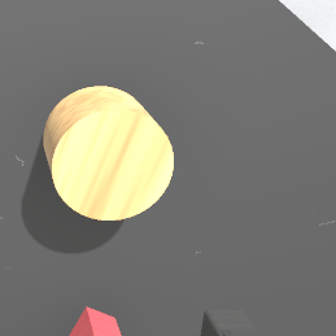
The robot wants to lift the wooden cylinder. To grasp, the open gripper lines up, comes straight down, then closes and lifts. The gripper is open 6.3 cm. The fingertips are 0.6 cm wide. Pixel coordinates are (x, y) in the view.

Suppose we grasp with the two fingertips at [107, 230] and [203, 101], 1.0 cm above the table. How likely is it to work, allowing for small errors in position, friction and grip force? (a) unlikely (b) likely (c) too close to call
a
